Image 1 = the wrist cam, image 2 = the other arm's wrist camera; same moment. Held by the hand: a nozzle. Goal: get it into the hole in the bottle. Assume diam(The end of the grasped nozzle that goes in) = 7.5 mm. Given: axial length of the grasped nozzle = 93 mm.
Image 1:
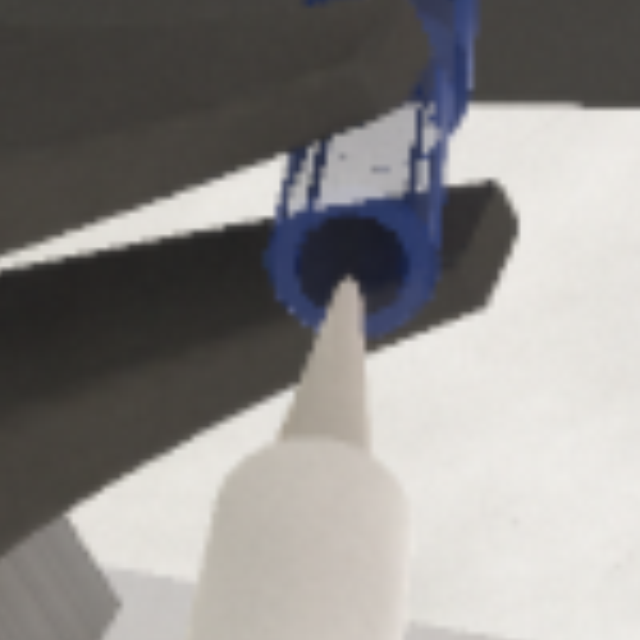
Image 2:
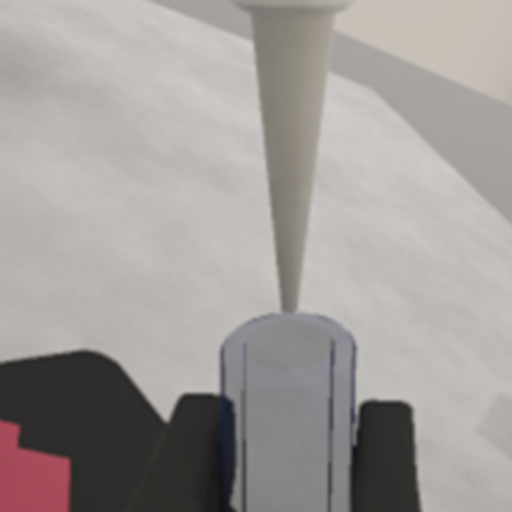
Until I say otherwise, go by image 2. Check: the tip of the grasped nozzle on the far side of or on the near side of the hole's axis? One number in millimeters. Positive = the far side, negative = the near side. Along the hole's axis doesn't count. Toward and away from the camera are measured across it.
0.0
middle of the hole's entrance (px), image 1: [351, 266]
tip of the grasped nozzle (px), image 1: [348, 289]
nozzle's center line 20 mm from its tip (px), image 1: [325, 441]
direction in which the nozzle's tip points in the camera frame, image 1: [0.01, -0.41, 0.91]
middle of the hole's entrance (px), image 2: [288, 344]
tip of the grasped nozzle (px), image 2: [289, 308]
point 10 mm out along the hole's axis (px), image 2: [290, 239]
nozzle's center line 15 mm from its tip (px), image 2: [291, 149]
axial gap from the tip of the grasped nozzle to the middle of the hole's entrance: 3.4 mm
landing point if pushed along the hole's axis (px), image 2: [288, 344]
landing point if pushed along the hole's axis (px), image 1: [351, 266]

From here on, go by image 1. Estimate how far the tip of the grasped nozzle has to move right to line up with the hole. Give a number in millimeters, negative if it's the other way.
0.0
